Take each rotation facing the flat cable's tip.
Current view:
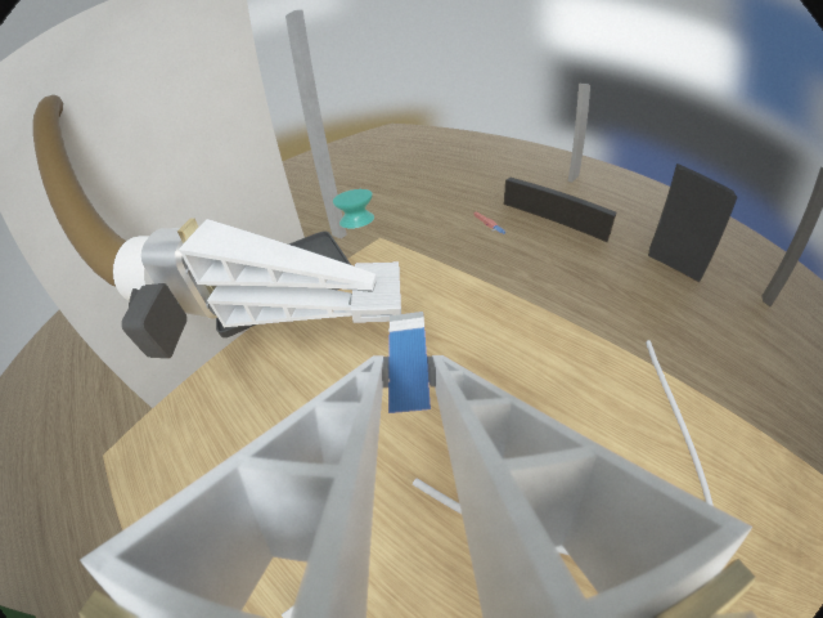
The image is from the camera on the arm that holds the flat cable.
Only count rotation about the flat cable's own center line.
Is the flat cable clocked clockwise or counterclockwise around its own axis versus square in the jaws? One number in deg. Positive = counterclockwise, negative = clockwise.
-11
